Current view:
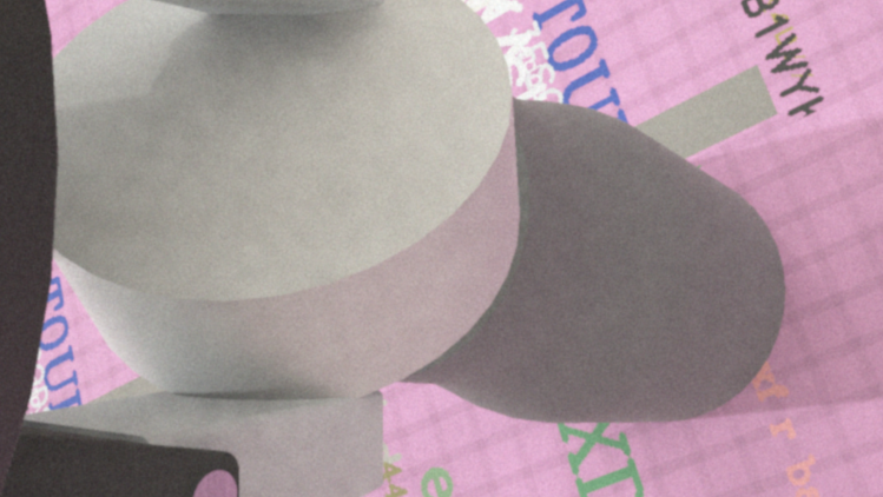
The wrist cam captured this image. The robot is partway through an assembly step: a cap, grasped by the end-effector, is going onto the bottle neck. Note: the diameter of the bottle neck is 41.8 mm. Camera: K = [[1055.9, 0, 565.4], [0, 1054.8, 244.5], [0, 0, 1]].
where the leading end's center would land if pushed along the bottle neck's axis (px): (393,247)
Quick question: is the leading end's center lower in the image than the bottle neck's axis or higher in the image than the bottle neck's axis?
lower
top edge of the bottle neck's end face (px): (421,60)
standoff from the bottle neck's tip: 16.5 mm
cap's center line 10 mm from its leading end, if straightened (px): (241,210)
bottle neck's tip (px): (379,213)
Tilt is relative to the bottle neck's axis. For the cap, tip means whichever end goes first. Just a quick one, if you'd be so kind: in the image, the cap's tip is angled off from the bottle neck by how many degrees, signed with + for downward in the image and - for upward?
+35.3°
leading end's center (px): (305,225)
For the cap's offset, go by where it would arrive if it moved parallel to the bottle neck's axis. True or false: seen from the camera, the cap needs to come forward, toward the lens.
False
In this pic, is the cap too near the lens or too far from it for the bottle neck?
Too near
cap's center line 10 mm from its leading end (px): (286,163)
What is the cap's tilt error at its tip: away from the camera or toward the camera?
The tip is off by 15.8° away from the camera.
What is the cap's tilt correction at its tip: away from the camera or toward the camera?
The tip needs 15.8° toward the camera.
